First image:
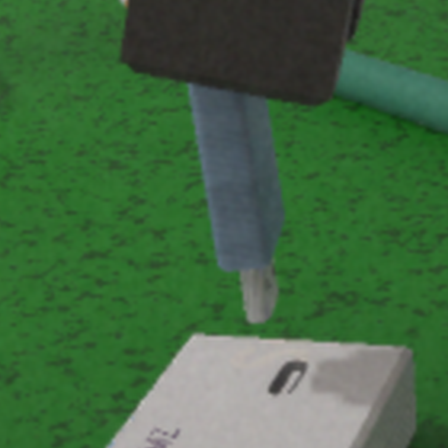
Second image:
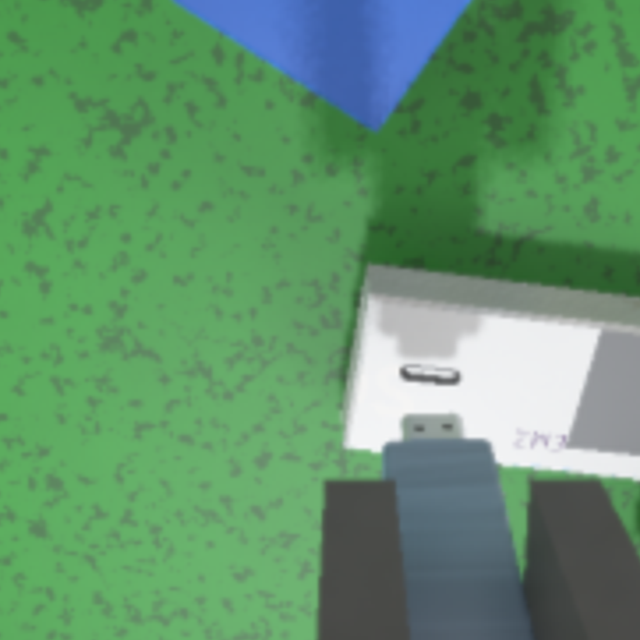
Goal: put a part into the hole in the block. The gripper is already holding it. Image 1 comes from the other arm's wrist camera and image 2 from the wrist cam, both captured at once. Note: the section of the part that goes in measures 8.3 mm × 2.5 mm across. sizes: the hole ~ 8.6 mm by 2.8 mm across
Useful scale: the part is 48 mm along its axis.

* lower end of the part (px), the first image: (263, 307)
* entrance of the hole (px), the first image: (288, 377)
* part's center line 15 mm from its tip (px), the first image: (241, 171)
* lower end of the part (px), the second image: (430, 419)
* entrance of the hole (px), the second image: (430, 375)
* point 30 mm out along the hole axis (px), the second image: (452, 512)
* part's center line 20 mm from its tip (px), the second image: (447, 524)
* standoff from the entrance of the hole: 7.6 mm
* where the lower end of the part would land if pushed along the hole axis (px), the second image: (426, 388)
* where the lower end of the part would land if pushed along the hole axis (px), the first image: (268, 375)

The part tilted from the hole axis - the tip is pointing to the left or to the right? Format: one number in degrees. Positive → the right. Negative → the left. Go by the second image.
0

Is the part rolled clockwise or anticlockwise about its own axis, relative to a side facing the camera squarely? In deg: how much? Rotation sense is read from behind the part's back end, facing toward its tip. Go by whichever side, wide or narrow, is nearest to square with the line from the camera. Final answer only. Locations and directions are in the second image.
9° clockwise

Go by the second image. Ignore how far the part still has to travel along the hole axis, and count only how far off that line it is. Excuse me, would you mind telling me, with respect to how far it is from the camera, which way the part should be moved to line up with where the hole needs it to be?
Nearer the camera

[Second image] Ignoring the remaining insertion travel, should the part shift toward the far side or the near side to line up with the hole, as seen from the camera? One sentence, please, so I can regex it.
It should shift toward the near side.

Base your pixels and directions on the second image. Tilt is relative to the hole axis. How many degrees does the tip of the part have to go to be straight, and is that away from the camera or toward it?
5°, away from the camera

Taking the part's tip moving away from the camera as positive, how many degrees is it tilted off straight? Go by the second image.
-5°

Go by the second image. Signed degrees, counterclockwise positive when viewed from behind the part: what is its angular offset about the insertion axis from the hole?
+8
